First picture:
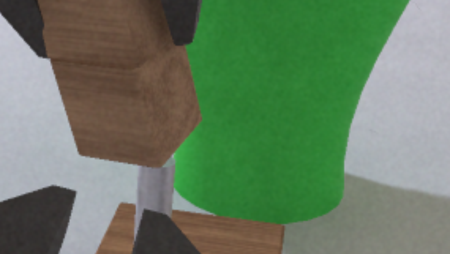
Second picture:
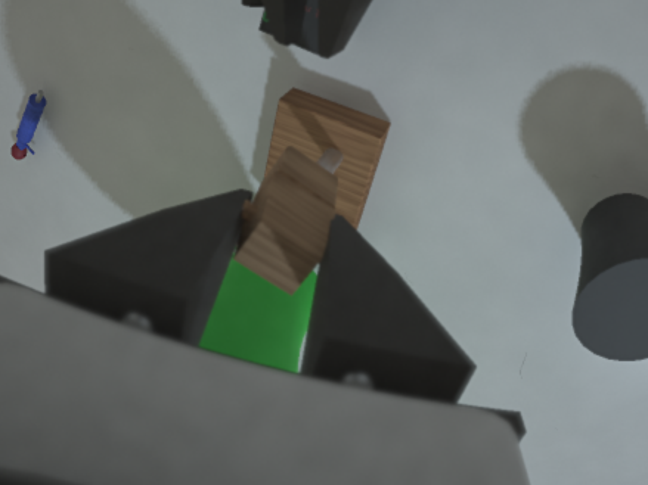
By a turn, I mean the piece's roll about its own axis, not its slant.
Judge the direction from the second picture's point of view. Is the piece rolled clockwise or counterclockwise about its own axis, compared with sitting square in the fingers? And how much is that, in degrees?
Clockwise, 21 degrees
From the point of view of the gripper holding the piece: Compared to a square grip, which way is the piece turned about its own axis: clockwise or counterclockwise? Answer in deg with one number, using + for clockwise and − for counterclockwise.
+21
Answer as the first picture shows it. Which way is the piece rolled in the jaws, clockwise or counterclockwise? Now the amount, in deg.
Clockwise, 21 degrees
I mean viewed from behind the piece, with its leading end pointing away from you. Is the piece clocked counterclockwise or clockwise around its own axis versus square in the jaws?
Clockwise
